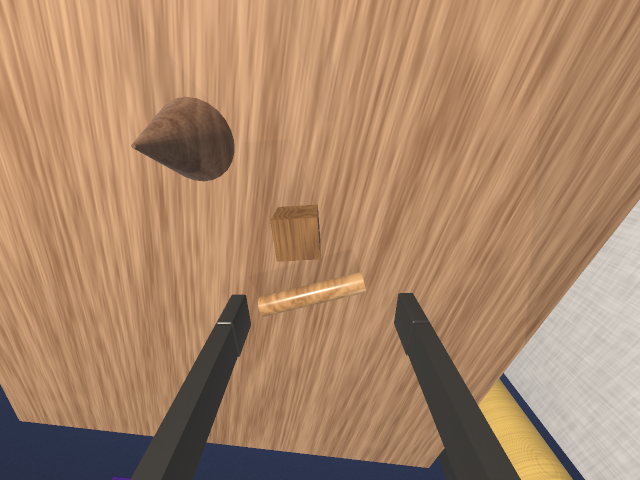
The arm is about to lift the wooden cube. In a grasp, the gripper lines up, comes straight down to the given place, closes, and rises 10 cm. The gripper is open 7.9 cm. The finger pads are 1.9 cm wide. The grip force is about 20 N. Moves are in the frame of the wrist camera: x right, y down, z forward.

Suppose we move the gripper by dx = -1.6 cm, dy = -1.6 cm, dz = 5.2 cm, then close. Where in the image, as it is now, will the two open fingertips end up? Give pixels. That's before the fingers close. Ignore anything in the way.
[248, 268] and [353, 267]

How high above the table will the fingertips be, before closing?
1.5 cm

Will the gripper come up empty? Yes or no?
Yes

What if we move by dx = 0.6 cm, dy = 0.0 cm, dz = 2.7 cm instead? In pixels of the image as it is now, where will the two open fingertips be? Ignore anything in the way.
[270, 297] and [391, 296]

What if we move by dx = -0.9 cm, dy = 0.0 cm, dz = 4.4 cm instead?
[255, 292] and [364, 291]

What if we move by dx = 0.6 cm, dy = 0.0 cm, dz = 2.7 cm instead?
[270, 298] and [391, 296]

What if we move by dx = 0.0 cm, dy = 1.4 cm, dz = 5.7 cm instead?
[271, 306] and [372, 305]
